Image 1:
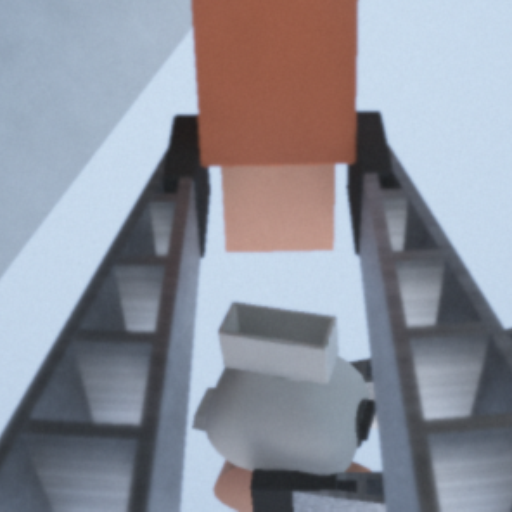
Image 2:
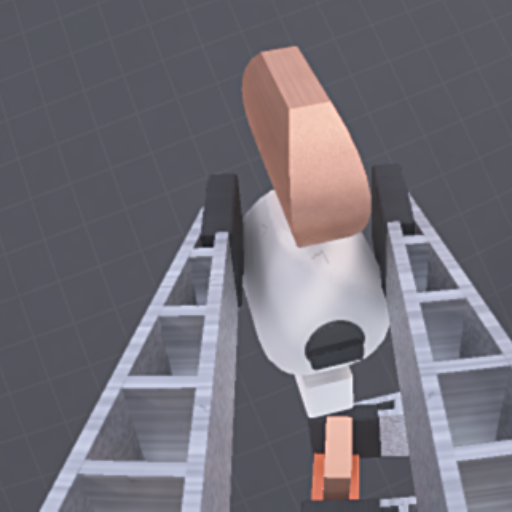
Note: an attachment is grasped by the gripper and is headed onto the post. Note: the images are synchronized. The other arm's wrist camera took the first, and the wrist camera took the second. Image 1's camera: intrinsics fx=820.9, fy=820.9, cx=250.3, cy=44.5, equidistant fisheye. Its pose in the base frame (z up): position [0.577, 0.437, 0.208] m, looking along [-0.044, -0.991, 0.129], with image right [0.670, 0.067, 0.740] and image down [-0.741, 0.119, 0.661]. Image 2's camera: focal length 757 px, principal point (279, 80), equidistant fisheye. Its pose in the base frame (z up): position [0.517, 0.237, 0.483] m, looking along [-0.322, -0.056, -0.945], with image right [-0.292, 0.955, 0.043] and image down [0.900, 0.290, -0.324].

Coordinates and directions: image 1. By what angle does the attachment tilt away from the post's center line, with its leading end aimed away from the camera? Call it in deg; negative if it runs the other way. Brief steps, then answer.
Leading end at (277, 324)
50 mm back along its center line: (291, 446)
If it were straight, that would be at (279, 456)
The difference has a component of 8.9 px away from the camera
At about 2.65 px/mm, that's 8.9 / 2.65 = 3.4 mm
Its rear end leans asin(3.4 / 50) = 4° that way, so its leading end points toward the camera
So: -4

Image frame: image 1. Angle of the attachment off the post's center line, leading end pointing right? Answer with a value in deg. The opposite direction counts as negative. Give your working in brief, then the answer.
Leading end at (277, 324)
50 mm back along its center line: (291, 446)
If it were straight, that would be at (279, 456)
The difference has a component of 12.2 px right
At about 3.61 px/mm, that's 12.2 / 3.61 = 3.4 mm
Its rear end leans asin(3.4 / 50) = 4° that way, so its leading end points left
So: -4

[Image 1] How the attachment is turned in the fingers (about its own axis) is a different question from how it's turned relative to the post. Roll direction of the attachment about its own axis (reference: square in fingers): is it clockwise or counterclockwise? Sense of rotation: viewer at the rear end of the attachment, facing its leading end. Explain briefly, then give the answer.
Across its leading end, its midline runs from (224, 316) to (332, 332)
Square in the fingers, that would run from (221, 324) to (333, 323)
So it's rolled about 13° counterclockwise
So: counterclockwise

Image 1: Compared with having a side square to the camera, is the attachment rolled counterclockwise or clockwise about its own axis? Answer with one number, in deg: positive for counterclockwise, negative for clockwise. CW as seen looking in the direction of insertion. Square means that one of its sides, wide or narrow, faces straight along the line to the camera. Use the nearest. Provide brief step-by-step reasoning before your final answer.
Across its leading end, its midline runs from (224, 316) to (332, 332)
Square to the camera, that would run from (221, 330) to (333, 317)
So it's rolled about 21° counterclockwise
So: 21

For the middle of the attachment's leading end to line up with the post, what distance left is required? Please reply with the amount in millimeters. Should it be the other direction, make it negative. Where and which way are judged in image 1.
-0.8

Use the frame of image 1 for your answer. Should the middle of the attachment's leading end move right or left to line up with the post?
right

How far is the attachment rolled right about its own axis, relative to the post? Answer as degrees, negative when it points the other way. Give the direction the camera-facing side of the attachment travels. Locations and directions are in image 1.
-17

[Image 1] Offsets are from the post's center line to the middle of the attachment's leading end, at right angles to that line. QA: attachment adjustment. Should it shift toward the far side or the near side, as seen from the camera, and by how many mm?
Near side, 6.7 mm

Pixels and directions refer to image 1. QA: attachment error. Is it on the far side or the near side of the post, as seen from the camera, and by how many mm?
Far side, 6.7 mm
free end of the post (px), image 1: (279, 241)
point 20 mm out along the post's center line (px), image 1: (280, 312)
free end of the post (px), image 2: (338, 446)
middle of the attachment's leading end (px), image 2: (317, 375)
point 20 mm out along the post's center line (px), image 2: (341, 401)
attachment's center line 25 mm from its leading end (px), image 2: (312, 309)
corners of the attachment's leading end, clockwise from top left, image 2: (284, 344), (325, 334), (354, 408), (309, 419)
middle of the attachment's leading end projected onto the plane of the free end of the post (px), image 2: (315, 443)
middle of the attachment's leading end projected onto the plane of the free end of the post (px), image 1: (275, 224)

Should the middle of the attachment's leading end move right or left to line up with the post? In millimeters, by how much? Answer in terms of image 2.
right, 6.7 mm

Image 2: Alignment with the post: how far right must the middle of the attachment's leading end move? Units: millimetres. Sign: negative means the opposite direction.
6.7

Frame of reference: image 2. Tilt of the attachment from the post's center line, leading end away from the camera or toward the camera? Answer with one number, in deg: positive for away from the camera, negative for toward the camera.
4

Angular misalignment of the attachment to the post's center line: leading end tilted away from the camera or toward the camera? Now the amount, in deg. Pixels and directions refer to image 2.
away, 4°
